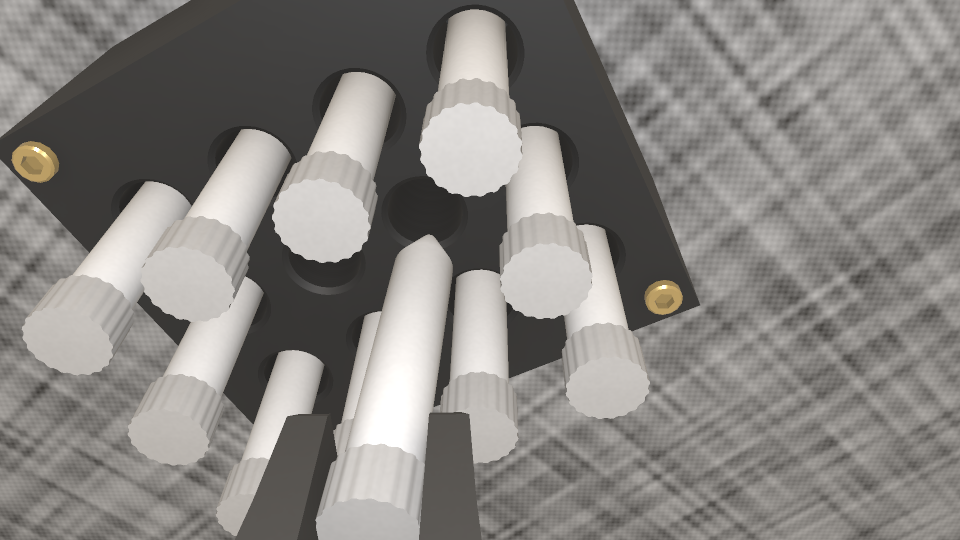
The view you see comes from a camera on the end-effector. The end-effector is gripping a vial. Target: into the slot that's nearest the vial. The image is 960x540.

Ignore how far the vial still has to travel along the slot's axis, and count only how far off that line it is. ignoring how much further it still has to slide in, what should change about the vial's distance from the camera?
make it closer
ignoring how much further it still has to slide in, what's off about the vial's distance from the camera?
it's too far
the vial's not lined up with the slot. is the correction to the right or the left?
to the left
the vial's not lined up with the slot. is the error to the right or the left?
to the right
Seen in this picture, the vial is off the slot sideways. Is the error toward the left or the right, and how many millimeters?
Toward the right, 1.3 mm
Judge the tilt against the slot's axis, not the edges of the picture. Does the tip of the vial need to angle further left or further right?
Further left
